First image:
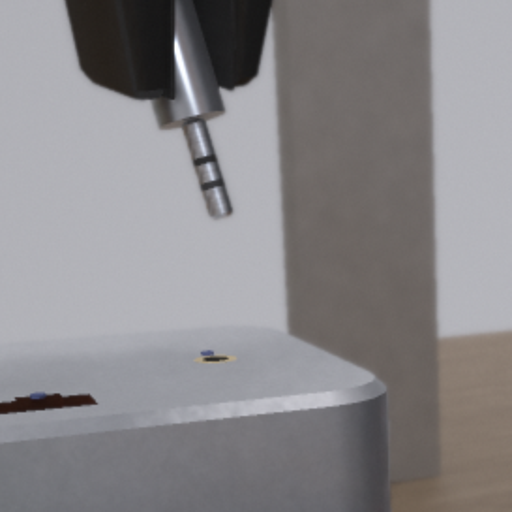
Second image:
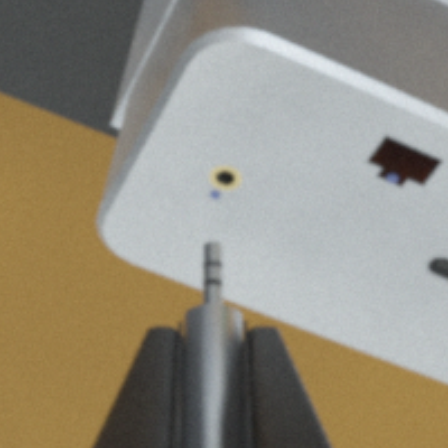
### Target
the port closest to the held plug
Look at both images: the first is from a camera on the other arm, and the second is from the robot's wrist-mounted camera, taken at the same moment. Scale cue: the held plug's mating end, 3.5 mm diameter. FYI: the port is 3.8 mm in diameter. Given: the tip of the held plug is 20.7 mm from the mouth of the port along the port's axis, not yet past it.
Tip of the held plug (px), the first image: (222, 217)
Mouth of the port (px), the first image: (215, 359)
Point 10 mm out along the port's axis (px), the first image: (211, 291)
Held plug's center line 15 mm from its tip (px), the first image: (190, 113)
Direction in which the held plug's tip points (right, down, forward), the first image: [0.27, 0.95, 0.16]
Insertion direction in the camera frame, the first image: [0.01, 0.97, 0.23]
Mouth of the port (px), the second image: (225, 177)
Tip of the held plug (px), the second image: (212, 244)
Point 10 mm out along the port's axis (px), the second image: (220, 214)
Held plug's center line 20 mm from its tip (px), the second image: (212, 350)
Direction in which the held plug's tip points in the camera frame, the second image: [0.06, -0.84, 0.53]
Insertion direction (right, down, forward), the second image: [0.19, -0.68, 0.70]
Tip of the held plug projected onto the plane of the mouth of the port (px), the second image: (224, 164)
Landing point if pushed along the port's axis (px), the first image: (231, 361)
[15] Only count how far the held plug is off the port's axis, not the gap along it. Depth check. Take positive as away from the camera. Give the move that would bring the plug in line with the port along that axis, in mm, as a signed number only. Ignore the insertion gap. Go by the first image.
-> +2.4
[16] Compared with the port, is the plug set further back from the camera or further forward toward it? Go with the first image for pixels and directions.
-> Further forward
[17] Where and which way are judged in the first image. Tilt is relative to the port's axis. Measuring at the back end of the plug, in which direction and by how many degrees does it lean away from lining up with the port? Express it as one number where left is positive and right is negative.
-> +14°
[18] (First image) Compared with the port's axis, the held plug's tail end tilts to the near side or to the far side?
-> Far side
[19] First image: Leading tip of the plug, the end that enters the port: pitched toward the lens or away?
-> Toward the lens
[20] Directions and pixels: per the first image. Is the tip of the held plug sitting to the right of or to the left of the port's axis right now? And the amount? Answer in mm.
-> 2.2 mm right
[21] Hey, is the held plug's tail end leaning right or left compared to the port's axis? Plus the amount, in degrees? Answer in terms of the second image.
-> 8° right
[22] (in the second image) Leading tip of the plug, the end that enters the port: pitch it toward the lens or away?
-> Away
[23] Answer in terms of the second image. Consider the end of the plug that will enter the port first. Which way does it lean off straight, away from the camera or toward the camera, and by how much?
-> Toward the camera, 14°
